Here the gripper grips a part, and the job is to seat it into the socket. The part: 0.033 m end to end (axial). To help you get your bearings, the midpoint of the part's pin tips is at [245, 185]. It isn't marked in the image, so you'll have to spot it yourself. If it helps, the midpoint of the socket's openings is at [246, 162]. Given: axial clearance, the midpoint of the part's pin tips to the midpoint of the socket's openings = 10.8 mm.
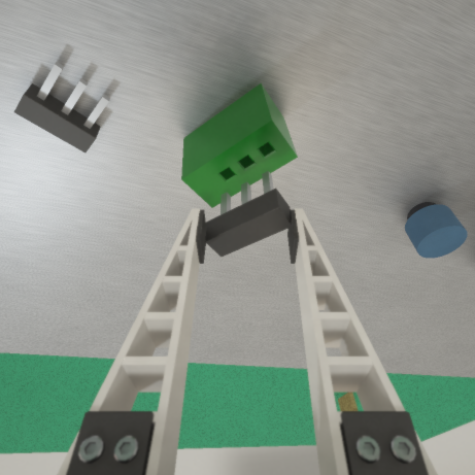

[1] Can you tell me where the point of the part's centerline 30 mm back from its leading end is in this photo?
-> [247, 228]
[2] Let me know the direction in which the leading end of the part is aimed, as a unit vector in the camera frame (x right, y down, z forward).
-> [-0.03, -0.72, 0.70]
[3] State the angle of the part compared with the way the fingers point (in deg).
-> 1.9°
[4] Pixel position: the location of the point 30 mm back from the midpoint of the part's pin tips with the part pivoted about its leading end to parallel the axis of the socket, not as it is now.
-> [252, 228]
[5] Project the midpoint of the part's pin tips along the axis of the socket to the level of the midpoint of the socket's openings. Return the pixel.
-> [243, 172]
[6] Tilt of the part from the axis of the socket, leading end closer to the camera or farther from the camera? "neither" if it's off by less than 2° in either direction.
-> neither
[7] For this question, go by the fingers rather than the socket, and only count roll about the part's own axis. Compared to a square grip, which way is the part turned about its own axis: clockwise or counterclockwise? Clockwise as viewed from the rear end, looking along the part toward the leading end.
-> Counterclockwise
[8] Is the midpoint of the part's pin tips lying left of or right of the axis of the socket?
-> Left
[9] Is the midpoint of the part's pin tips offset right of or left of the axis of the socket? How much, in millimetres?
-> Left, 2.2 mm
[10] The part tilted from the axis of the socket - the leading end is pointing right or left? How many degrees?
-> Right, 3.9°
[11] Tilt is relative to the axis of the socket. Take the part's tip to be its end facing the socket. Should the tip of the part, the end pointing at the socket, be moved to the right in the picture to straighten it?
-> No
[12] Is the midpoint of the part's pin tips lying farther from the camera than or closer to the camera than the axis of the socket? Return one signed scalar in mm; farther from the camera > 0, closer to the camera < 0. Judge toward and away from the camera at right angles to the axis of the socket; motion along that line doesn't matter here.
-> 5.8
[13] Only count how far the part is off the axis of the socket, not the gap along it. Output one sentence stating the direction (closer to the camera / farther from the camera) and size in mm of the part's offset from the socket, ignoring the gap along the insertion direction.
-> The part is 5.8 mm farther from the camera.
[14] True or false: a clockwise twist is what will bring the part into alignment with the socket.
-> False
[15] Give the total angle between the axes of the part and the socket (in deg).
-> 4.0°
